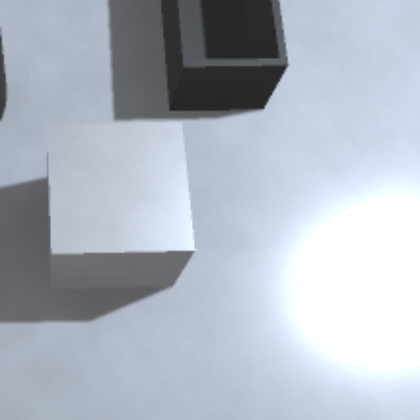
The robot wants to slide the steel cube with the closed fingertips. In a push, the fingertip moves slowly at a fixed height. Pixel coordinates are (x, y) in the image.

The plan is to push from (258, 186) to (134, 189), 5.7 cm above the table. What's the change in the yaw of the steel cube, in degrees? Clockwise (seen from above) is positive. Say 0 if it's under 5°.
0

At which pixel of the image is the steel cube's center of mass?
(113, 209)
